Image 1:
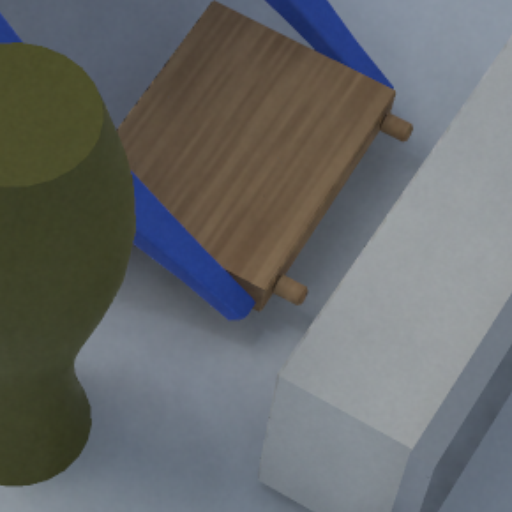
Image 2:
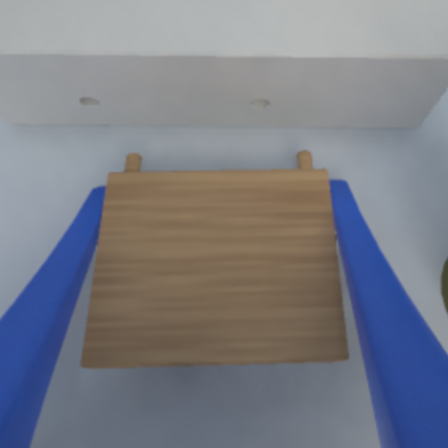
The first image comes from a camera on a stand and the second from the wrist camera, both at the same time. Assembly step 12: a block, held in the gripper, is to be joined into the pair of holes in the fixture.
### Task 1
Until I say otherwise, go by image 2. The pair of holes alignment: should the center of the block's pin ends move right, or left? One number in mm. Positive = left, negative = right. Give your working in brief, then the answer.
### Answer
Leading end at (219, 153), pair of holes at (175, 103)
Gap along the axis ≈ 11.4 mm
Pushed straight in, it lands at (221, 116)
Its miss has a component of 47.1 px right
Scale that way ≈ 3.6 px/mm
Offset = 47.1 / 3.6 = 13.1 mm
Answer: 13.1

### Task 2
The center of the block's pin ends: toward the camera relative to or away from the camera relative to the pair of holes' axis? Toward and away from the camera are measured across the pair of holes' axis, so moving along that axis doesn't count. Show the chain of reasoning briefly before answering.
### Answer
Image 2: leading end at (219, 153), pair of holes at (175, 103)
Image 1: leading end at (358, 213), pair of holes at (443, 175)
Let g be the gap along the axis, d the offset away from image 2's camera, and s the offset to the right in image 2
s ≈ 13.1 mm
In image 2 it looks 12.7 mm out along the axis: 0.89 g + 0.46 d - 0.03 s = 12.7
In image 1 it looks 11.5 mm out along the axis: 0.99 g - 0.14 d + 0.08 s = 11.5
Solving: g = 11.4 mm, d = 6.3 mm
Answer: Away

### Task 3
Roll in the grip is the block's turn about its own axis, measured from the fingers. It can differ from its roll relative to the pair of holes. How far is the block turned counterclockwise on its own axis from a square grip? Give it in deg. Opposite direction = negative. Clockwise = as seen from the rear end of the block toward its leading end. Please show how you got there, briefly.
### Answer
Across its leading end, its midline runs from (126, 155) to (311, 152)
Square in the fingers, that would run from (127, 156) to (311, 151)
So it's rolled about 2° clockwise
Answer: -2

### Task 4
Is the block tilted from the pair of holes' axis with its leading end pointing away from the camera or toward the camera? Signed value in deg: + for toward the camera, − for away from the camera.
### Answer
-2

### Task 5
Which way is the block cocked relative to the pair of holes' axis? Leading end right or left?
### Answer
Left

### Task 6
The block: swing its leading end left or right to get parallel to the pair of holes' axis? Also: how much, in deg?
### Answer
Right, 2°
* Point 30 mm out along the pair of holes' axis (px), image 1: (312, 108)
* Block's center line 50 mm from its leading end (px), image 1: (143, 103)
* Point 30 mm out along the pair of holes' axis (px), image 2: (163, 212)
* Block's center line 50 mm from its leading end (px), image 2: (216, 364)
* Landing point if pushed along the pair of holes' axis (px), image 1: (409, 240)
